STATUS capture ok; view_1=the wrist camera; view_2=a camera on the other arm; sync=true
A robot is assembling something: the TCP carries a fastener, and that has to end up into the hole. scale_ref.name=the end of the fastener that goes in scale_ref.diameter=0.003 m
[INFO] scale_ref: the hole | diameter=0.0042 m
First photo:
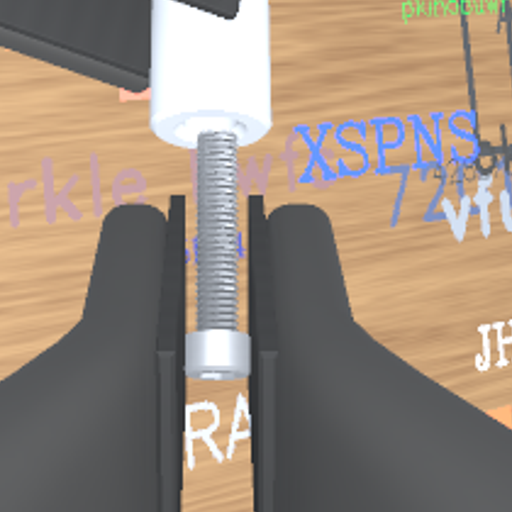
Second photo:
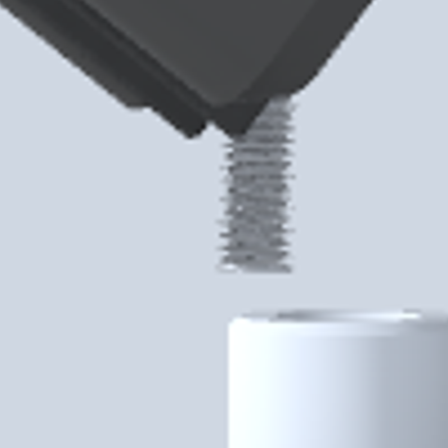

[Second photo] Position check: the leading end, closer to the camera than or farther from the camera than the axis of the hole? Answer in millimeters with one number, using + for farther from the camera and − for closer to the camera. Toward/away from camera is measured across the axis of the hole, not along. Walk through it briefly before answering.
The second photo: leading end at (254, 271), hole at (347, 315)
The first photo: leading end at (216, 135), hole at (210, 130)
Let g be the gap along the axis, d the offset away from the second photo's camera, and s the offset to the right in the second photo
s ≈ -3.5 mm
In the second photo it looks 1.7 mm out along the axis: 1.0 g + 0.07 d = 1.7
In the first photo it looks 0.5 mm across the axis (right is positive): 0.94 d - 0.33 s = 0.5
Solving: g = 1.7 mm, d = -0.7 mm
=> -0.7
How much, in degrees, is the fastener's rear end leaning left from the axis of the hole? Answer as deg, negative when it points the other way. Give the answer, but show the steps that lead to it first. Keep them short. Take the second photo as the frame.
Leading end at (254, 271)
10 mm back along its center line: (263, 3)
If it were straight, that would be at (253, 3)
The difference has a component of 10.3 px right
At about 26.79 px/mm, that's 10.3 / 26.79 = 0.4 mm
Its rear end leans asin(0.4 / 10) = 2° that way, so its leading end points left
=> -2
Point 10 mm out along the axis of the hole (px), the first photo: (210, 263)
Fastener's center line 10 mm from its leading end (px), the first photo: (217, 275)
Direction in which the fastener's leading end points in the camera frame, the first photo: [0.01, -0.90, 0.43]
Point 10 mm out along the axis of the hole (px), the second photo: (346, 49)
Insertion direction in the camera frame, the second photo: [0.00, 1.00, 0.00]
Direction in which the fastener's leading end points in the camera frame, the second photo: [-0.04, 1.00, -0.01]
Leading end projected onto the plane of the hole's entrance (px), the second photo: (254, 317)
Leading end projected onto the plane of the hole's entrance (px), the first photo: (216, 112)
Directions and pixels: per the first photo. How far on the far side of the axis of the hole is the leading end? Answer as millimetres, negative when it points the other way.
-3.5
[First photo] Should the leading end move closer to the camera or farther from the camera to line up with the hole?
Farther
